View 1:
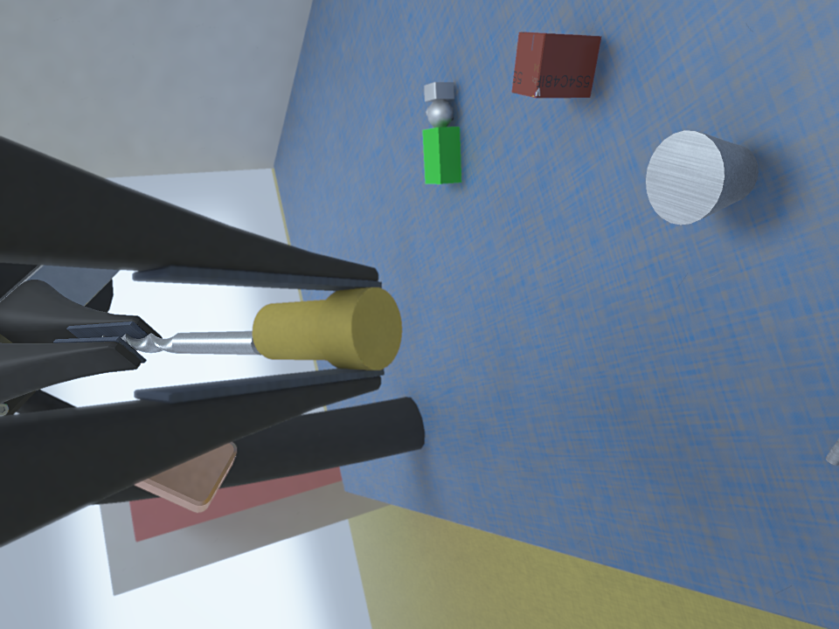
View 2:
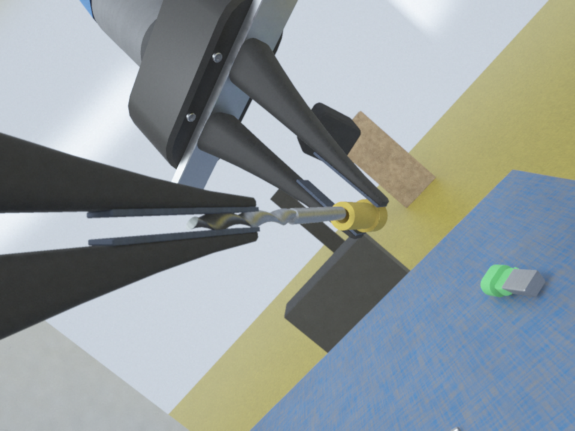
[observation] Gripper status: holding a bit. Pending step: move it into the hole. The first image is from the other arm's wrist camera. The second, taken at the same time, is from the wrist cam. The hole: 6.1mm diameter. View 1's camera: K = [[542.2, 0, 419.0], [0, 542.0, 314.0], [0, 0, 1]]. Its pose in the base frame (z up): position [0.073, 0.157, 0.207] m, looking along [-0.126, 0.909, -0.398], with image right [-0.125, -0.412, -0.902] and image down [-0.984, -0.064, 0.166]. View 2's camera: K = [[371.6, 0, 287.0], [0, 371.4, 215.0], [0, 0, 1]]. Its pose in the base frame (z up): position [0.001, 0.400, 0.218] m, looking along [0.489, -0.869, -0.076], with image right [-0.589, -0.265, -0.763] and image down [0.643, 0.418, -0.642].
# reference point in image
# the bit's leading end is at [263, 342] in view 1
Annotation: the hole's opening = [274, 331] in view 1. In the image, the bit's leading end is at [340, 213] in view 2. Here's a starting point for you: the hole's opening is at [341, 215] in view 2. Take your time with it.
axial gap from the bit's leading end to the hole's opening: 5 mm
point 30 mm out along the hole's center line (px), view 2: [294, 216]
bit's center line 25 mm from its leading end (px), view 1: [195, 343]
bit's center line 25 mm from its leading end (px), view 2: [302, 215]
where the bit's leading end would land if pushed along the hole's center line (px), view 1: [279, 342]
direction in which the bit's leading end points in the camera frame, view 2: [0.61, -0.04, 0.79]
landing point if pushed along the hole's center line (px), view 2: [347, 213]
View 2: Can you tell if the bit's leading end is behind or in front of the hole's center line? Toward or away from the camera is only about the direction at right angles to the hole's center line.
in front
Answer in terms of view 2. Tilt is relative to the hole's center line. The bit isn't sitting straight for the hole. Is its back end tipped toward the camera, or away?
Toward
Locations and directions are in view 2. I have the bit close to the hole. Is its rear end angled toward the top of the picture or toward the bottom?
Bottom
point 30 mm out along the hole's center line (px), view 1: [185, 333]
